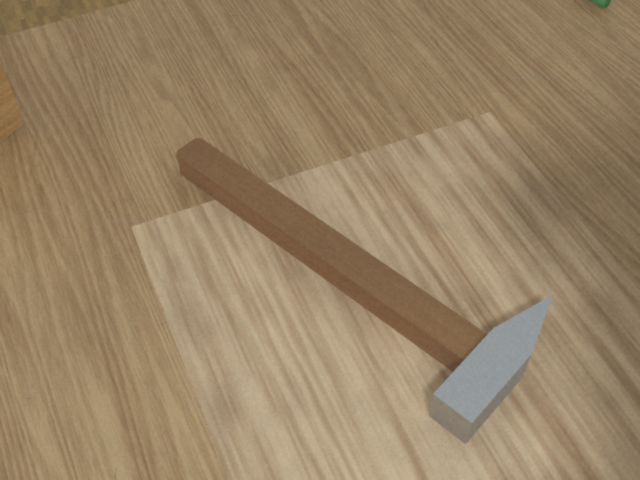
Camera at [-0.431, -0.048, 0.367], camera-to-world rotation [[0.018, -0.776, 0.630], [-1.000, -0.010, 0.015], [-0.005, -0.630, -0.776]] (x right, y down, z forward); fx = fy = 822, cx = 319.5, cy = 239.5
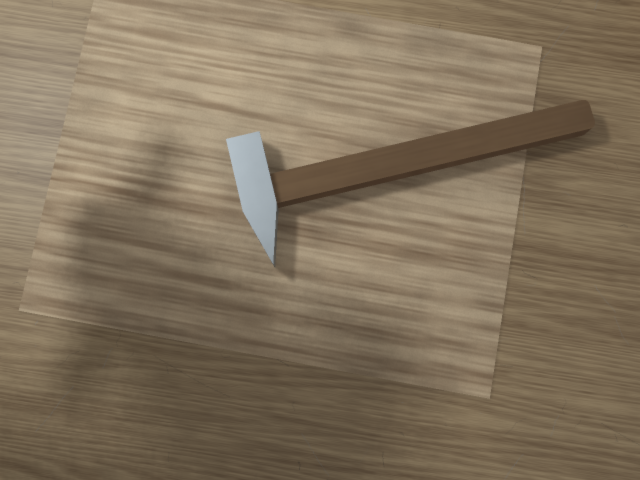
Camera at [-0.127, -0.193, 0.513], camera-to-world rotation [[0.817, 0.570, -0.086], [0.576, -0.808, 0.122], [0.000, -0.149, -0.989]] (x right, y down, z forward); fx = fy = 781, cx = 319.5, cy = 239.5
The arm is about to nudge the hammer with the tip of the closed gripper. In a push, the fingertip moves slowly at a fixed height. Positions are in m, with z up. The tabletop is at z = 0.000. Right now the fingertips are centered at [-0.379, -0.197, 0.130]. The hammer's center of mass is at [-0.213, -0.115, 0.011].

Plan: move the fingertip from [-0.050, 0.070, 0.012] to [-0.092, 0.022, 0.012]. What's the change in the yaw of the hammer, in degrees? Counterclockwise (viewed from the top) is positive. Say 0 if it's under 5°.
0
